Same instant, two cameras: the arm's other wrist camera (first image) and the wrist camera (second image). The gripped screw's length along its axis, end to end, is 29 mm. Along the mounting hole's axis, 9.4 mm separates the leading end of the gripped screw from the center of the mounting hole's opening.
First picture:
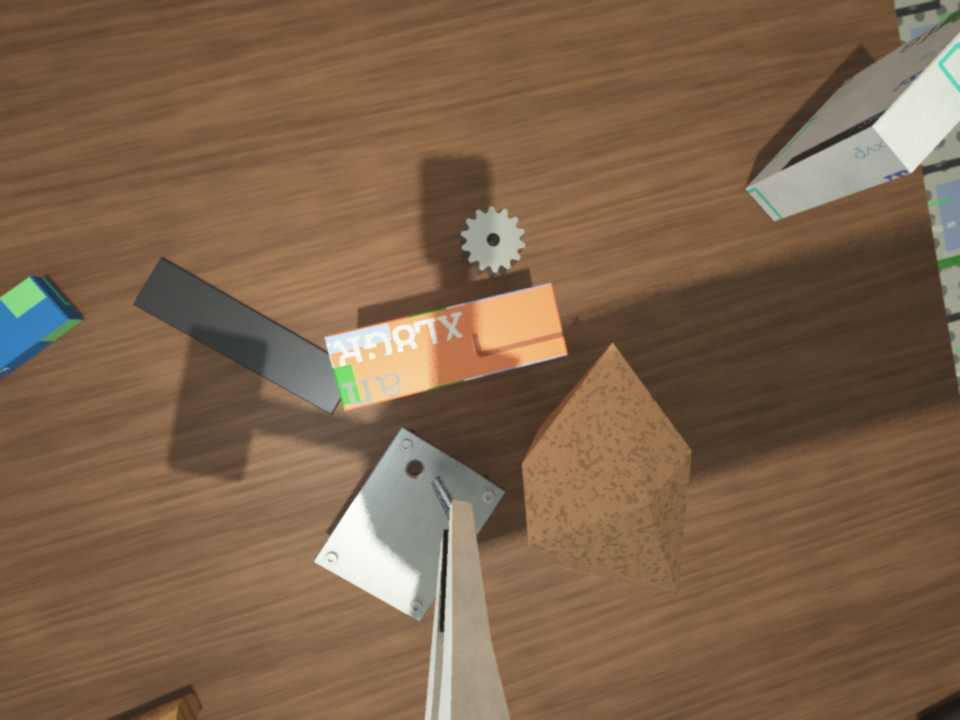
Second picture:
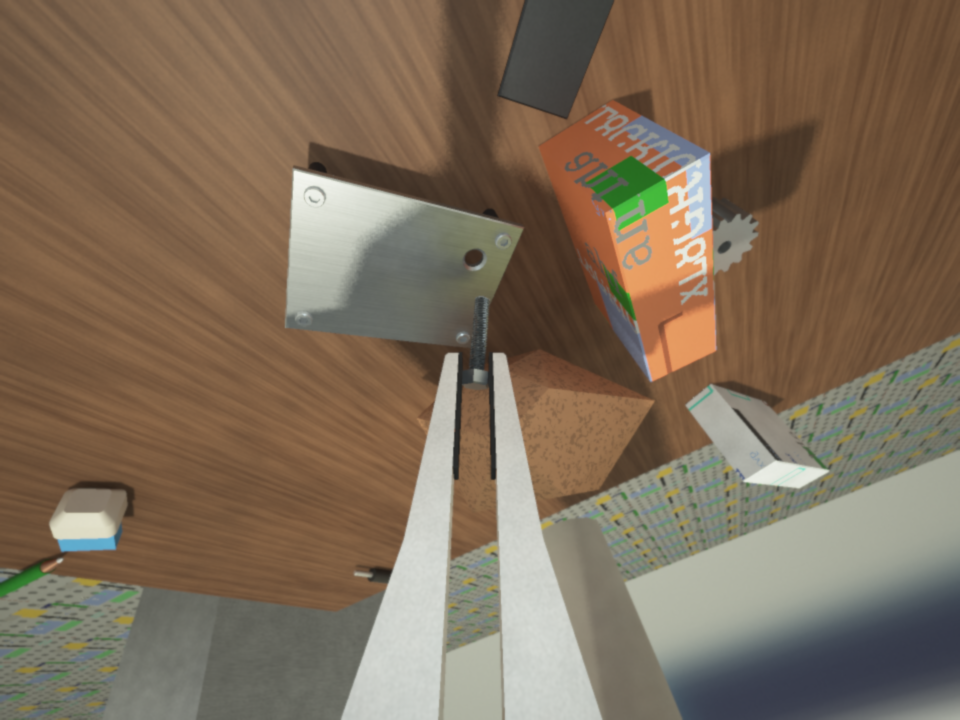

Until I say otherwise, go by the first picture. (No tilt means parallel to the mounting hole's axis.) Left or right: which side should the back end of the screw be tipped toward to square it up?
Left
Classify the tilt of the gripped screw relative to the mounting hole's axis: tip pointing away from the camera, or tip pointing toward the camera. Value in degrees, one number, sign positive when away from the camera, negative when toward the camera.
-21
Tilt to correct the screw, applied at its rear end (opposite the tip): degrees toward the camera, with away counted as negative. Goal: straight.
21°
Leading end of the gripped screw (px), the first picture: [436, 480]
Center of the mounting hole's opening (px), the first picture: [415, 469]
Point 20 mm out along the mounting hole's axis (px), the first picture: [411, 487]
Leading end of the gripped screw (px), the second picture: [482, 299]
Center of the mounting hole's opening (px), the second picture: [474, 259]
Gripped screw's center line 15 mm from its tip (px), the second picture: [478, 342]
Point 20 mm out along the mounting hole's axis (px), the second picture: [490, 295]
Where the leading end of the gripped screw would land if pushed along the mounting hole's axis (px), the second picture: [475, 283]
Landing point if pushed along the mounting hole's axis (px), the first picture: [436, 472]
